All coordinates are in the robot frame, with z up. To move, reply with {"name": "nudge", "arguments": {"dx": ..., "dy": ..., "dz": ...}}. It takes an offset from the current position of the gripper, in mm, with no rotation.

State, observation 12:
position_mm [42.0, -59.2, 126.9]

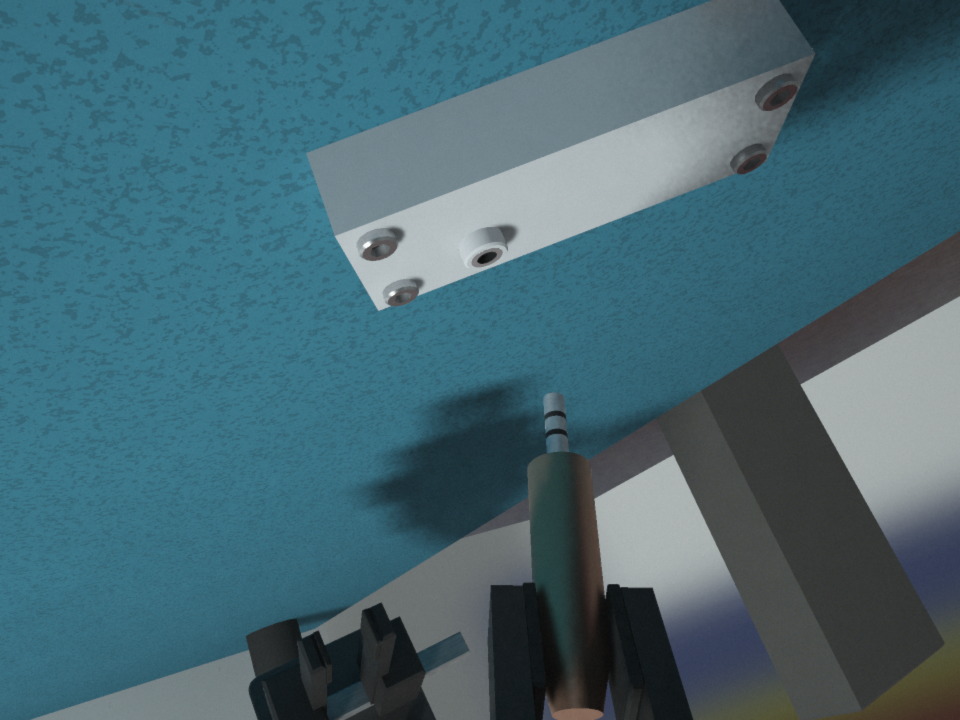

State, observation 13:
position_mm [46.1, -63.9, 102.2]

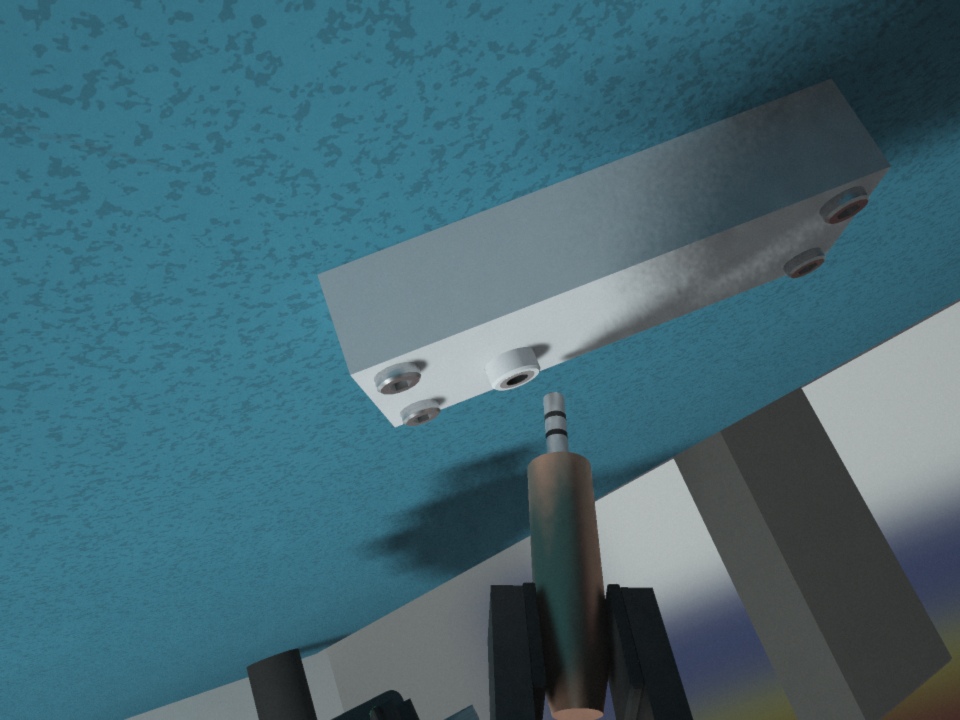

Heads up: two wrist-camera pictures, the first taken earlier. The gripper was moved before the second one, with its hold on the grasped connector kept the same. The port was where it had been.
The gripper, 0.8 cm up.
{"name": "nudge", "arguments": {"dx": 0.0, "dy": 0.0, "dz": 8.0}}
